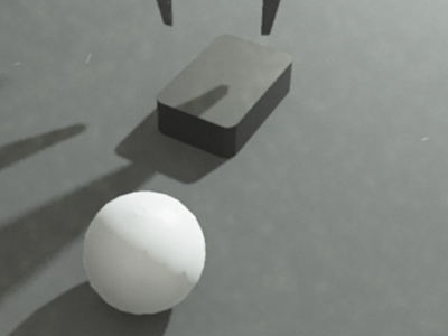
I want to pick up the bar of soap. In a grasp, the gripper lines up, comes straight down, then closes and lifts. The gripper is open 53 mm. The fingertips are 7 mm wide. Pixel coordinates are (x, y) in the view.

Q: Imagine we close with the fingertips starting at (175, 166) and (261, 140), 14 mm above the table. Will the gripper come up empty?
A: Yes
